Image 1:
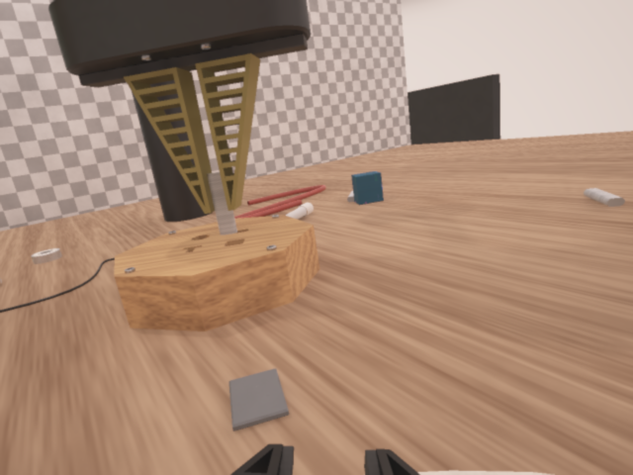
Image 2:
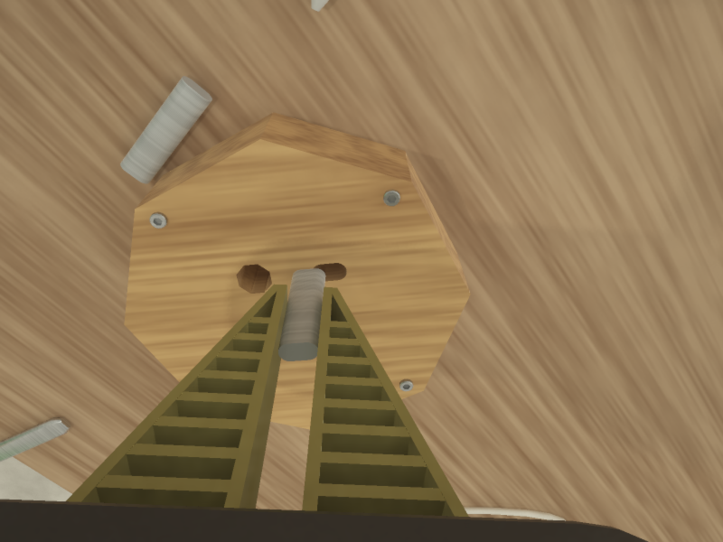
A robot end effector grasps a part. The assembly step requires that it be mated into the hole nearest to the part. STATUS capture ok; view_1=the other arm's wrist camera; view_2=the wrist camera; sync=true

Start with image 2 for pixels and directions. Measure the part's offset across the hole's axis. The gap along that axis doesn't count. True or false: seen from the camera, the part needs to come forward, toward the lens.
True
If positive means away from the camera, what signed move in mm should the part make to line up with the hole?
-3 mm
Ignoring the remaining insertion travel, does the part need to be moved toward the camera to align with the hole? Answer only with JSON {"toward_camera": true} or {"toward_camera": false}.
{"toward_camera": true}
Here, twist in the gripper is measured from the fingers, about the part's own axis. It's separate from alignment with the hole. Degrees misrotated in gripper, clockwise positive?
-9°
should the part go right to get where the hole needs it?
yes
